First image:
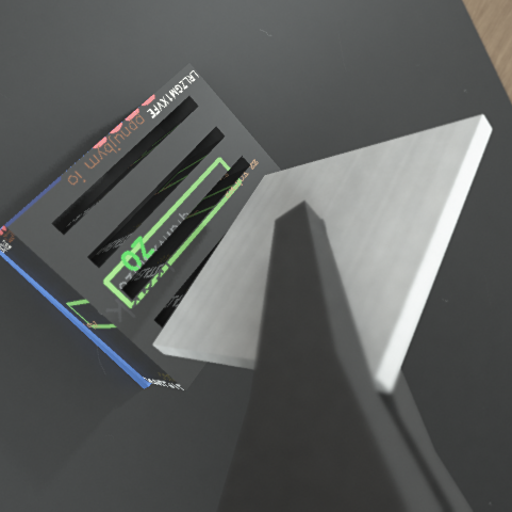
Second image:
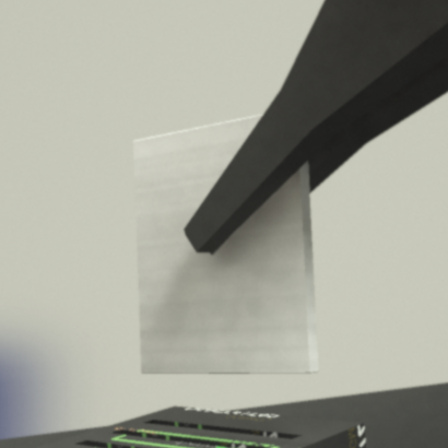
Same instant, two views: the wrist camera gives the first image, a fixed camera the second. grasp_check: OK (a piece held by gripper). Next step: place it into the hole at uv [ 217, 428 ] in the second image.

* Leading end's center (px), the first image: (218, 256)
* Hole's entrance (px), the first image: (219, 250)
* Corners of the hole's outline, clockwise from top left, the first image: (266, 183), (274, 193), (164, 330), (153, 320)
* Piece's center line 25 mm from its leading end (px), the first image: (286, 249)
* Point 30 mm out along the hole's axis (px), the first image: (281, 234)
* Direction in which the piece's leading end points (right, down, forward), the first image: [-0.63, 0.11, 0.77]
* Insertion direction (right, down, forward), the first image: [-0.54, 0.17, 0.82]
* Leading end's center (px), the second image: (224, 373)
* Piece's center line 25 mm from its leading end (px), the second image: (220, 271)
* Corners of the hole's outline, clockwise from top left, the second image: (142, 422), (153, 419), (302, 435), (292, 439)
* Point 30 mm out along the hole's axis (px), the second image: (205, 312)
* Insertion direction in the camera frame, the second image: [0.10, 0.99, 0.03]
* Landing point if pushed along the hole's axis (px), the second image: (230, 435)
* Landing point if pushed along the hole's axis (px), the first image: (191, 263)
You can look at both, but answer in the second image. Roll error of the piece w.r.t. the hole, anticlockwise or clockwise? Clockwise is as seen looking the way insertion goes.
Anticlockwise
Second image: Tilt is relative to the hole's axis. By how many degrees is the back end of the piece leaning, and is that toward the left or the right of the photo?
3.3°, toward the right.
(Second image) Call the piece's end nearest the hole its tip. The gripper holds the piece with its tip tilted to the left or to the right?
The tip is tilted to the left.
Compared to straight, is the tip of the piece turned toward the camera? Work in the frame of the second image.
Yes
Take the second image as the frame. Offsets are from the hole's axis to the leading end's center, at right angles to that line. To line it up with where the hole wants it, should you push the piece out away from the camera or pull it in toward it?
Push out
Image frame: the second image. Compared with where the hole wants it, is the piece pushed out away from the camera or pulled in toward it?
Pulled in
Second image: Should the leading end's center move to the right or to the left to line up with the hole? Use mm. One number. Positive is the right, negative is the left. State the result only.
-3.2
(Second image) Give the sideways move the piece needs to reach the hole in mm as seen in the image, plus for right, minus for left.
-3.2 mm
